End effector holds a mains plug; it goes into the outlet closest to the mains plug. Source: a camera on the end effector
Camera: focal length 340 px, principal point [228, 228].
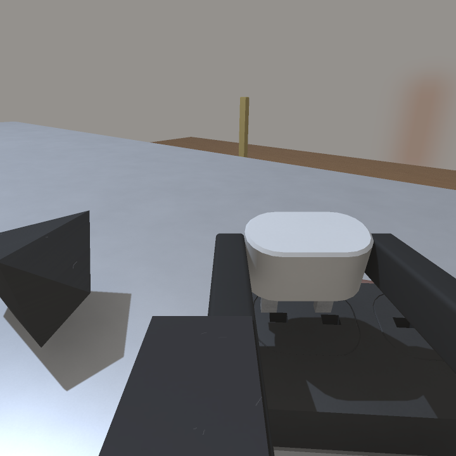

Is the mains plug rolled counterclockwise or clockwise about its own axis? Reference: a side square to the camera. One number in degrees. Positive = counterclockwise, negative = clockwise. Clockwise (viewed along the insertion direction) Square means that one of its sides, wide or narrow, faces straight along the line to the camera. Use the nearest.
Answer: 16
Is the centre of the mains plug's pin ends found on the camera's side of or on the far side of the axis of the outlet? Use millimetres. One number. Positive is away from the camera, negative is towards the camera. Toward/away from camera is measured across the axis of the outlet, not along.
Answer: -2
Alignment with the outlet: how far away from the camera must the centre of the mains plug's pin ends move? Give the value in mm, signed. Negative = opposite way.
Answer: 2
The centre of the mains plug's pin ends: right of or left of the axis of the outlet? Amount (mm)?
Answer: 4 mm left
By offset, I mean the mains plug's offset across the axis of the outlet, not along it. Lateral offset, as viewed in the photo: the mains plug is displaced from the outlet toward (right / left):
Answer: Left
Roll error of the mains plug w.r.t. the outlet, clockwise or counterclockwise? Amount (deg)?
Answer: 3° counterclockwise
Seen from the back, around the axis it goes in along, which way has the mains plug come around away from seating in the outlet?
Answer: Counterclockwise
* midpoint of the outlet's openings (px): [304, 318]
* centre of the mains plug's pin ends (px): [295, 309]
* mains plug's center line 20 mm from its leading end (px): [301, 273]
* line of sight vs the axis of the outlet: 42°
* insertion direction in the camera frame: [0.00, 0.82, 0.57]
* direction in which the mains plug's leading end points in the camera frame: [0.00, 0.82, 0.57]
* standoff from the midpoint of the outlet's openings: 6 mm
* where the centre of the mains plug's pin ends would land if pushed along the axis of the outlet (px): [293, 320]
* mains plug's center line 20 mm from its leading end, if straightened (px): [301, 273]
